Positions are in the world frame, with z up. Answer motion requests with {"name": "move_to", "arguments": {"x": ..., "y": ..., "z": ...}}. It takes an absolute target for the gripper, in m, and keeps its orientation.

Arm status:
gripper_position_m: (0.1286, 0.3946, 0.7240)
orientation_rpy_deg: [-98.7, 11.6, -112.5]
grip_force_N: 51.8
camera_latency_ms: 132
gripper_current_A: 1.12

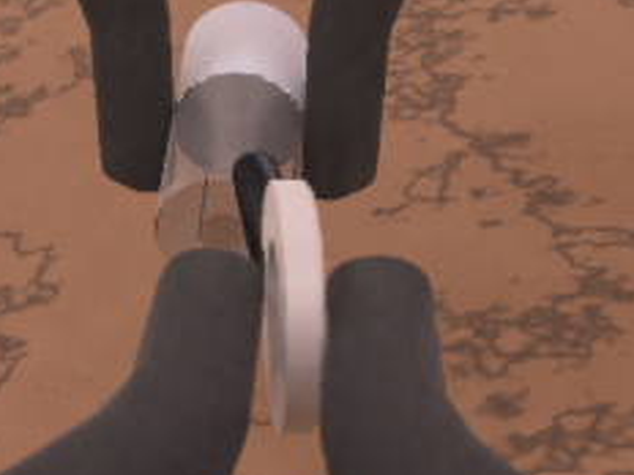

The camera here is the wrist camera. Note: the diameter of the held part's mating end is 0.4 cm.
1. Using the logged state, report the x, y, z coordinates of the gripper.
(0.1286, 0.3946, 0.7240)
